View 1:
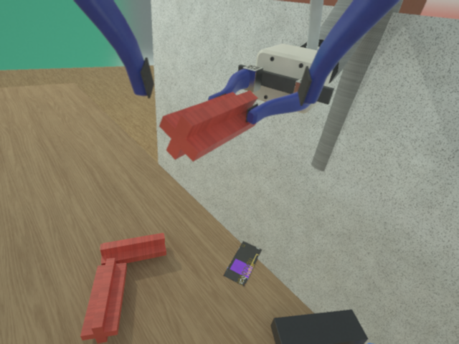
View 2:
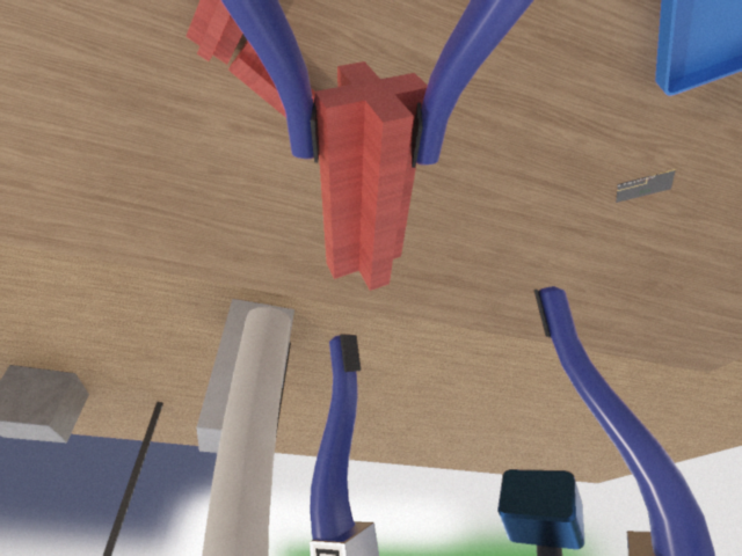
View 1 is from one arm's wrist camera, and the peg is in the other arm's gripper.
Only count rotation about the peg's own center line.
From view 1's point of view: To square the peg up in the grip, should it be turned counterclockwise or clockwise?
counterclockwise
